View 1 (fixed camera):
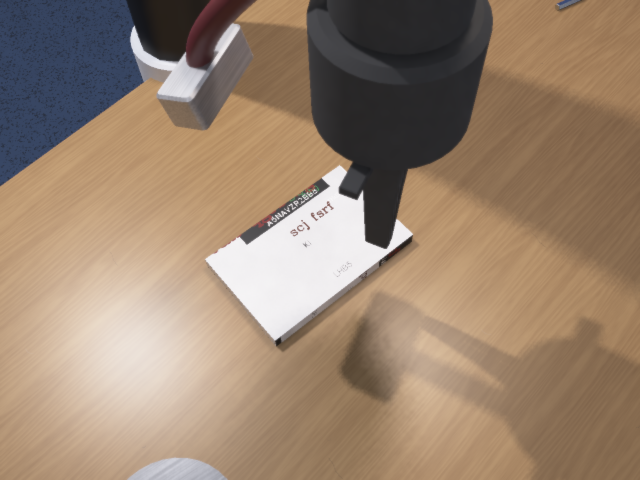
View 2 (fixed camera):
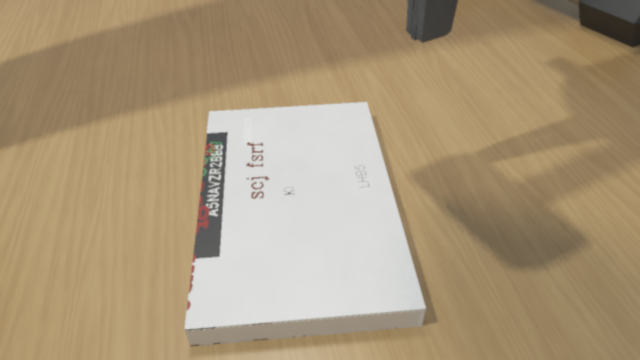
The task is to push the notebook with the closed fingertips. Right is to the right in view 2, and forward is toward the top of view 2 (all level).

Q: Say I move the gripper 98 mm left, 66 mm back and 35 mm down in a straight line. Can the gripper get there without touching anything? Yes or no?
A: Yes
